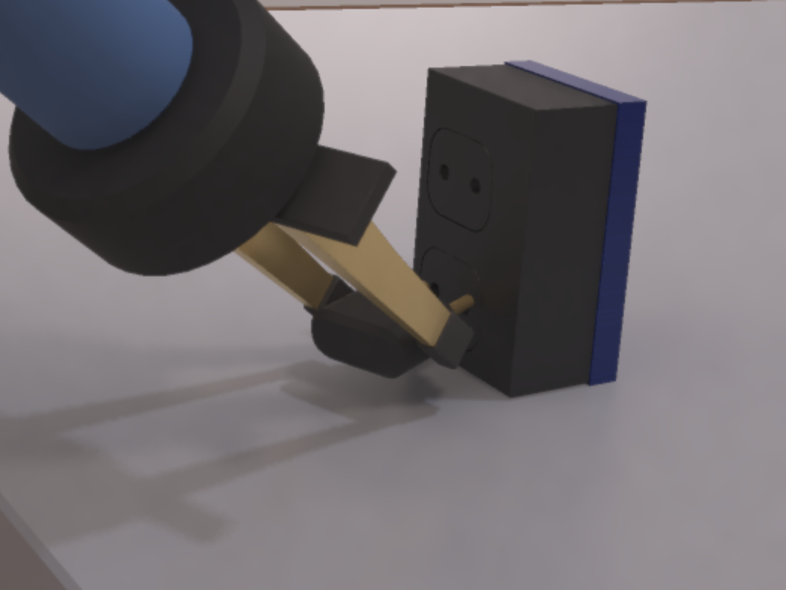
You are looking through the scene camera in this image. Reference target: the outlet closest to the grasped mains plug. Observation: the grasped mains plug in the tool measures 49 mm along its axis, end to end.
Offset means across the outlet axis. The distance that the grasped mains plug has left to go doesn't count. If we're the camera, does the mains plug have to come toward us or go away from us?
away from us

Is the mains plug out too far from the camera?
No

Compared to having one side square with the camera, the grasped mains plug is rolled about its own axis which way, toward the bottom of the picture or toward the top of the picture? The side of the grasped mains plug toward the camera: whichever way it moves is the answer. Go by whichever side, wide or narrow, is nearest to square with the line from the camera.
Down

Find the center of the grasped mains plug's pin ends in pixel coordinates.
[447, 293]

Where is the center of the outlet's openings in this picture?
[449, 298]

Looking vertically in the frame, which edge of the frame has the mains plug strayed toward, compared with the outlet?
The top edge

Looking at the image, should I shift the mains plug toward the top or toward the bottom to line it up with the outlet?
Shift it toward the bottom of the image.

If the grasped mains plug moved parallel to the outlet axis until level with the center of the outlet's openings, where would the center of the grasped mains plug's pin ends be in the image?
[459, 291]

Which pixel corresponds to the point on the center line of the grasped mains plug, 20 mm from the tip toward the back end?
[410, 314]

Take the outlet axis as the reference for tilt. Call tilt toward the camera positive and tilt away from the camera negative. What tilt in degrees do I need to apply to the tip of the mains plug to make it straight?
+14°

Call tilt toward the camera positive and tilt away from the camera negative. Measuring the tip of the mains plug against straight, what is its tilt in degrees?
-14°

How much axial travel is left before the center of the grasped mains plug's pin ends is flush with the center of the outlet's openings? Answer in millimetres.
4.8 mm
